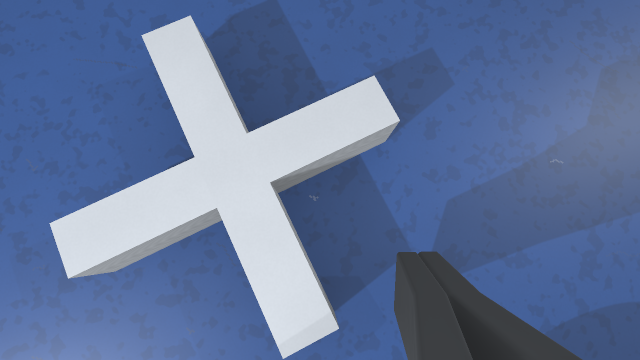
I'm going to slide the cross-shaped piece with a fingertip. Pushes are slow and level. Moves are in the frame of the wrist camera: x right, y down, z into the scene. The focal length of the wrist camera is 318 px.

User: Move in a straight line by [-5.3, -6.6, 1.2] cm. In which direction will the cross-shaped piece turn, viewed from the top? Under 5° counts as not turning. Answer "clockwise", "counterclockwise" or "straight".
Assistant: counterclockwise

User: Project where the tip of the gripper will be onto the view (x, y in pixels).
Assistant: [268, 98]

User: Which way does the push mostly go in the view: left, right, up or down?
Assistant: up
